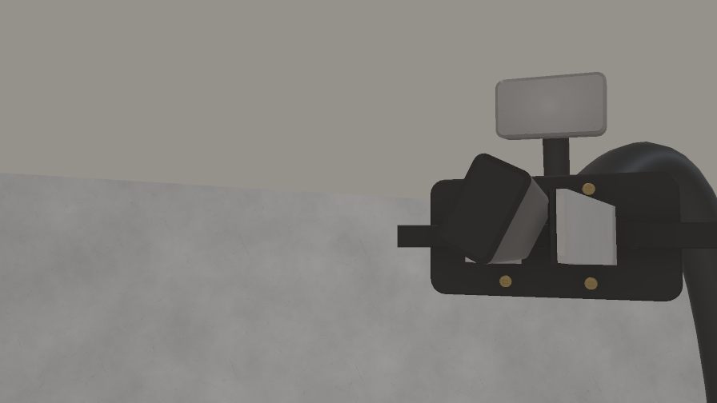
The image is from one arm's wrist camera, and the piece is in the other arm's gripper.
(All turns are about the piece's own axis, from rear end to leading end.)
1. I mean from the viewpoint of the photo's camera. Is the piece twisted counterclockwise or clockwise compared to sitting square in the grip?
Clockwise
